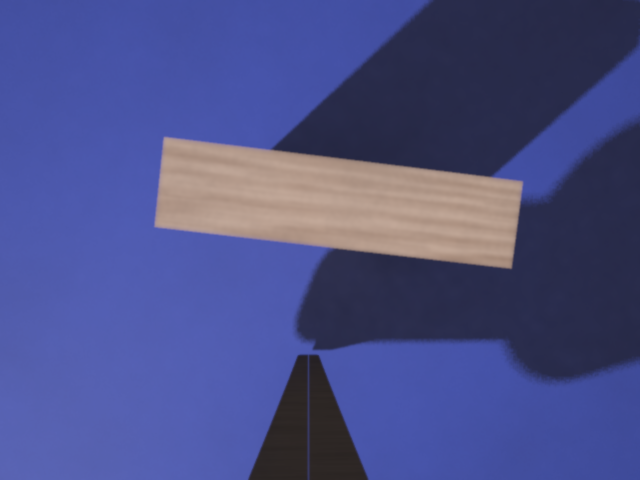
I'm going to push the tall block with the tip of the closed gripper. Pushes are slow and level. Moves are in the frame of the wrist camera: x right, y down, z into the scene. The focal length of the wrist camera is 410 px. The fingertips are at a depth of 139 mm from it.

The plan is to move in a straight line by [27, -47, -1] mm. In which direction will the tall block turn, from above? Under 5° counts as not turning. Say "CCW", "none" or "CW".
CCW

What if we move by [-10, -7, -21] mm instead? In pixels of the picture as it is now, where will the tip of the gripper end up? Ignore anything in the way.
[270, 354]
